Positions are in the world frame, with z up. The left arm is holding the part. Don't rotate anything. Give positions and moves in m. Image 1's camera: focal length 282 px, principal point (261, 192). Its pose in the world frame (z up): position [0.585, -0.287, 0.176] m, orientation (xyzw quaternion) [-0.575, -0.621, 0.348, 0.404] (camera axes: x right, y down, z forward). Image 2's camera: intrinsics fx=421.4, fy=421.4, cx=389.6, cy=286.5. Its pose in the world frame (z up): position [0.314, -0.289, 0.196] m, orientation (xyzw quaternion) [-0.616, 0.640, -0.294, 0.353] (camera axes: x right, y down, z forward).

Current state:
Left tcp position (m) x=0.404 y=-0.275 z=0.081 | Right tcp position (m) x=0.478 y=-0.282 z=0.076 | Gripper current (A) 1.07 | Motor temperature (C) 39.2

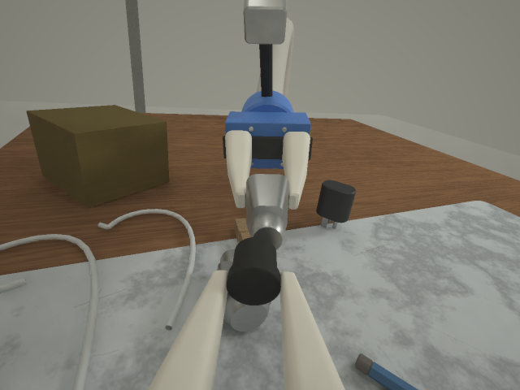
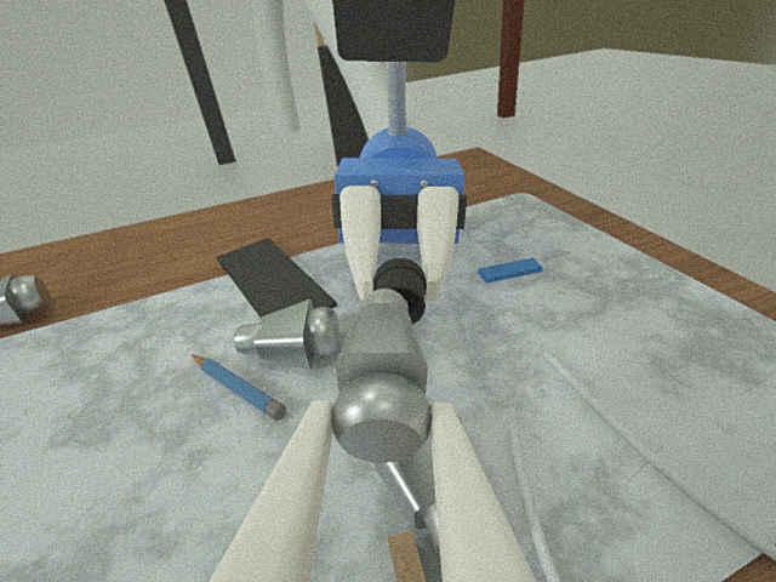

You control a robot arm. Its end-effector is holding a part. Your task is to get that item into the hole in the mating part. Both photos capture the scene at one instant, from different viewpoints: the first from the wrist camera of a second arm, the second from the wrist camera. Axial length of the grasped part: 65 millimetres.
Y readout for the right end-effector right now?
-0.282

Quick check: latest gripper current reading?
1.07 A
